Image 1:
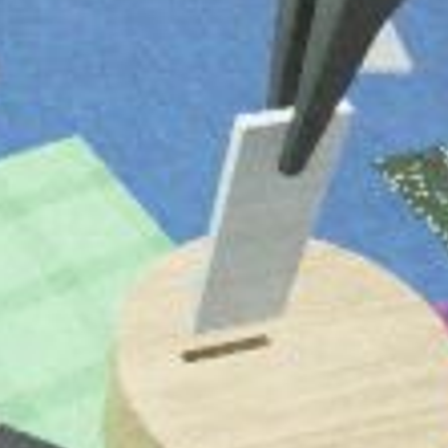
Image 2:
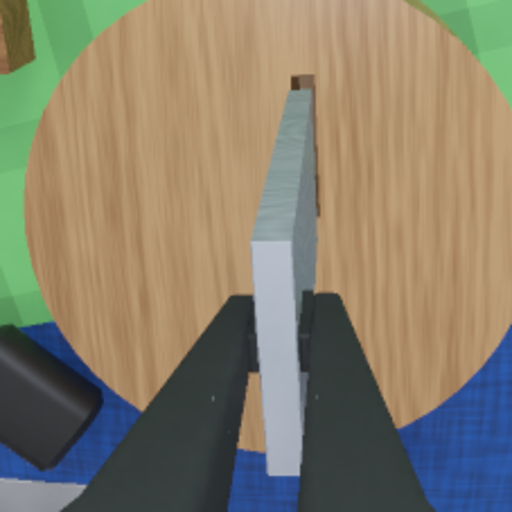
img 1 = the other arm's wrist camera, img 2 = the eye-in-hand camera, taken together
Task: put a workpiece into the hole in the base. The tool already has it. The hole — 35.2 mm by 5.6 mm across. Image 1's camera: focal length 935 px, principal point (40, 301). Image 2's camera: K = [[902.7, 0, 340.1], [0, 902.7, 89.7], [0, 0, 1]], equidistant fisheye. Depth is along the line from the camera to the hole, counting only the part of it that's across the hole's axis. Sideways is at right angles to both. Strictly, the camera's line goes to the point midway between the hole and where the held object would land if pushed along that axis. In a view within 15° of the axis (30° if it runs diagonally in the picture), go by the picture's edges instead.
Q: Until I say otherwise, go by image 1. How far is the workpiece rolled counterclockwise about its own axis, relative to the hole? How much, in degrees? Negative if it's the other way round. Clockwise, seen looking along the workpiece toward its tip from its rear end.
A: 0
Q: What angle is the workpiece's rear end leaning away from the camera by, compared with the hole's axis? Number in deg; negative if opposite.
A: 0
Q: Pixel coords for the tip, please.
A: (234, 321)
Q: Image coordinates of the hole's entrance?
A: (226, 349)
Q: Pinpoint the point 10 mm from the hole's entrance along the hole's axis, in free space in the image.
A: (231, 331)
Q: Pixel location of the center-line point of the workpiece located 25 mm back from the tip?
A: (249, 272)
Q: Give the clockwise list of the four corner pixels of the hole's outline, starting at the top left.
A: (178, 352), (266, 334), (273, 345), (184, 364)
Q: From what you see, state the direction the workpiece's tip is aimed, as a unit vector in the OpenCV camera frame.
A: [-0.04, 0.67, 0.74]
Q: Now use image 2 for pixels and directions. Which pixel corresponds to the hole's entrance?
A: (305, 148)
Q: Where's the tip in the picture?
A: (303, 166)
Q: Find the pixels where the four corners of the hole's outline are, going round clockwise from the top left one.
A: (290, 75), (314, 74), (320, 218), (297, 218)
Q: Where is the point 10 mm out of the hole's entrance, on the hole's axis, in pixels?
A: (304, 160)
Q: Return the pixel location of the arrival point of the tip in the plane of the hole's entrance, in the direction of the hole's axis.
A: (305, 148)
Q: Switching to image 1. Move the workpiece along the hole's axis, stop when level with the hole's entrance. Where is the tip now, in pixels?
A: (226, 348)
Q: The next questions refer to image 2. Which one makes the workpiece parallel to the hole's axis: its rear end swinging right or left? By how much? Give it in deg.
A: 0°
